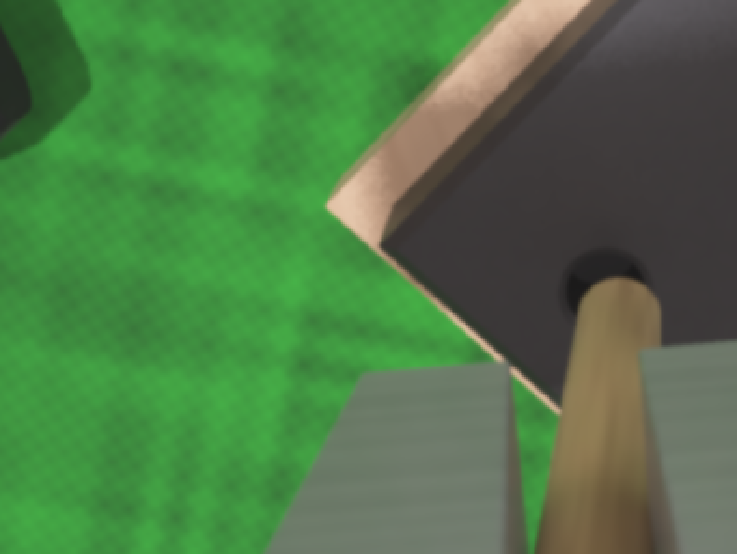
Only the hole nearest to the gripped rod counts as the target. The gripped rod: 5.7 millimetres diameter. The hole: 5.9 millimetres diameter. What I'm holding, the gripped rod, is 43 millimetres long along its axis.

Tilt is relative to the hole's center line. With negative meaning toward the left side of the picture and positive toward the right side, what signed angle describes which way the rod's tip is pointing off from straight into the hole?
+5°
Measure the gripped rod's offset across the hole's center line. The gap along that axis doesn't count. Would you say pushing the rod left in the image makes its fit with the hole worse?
No
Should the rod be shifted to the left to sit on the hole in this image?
Yes
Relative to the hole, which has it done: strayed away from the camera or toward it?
toward
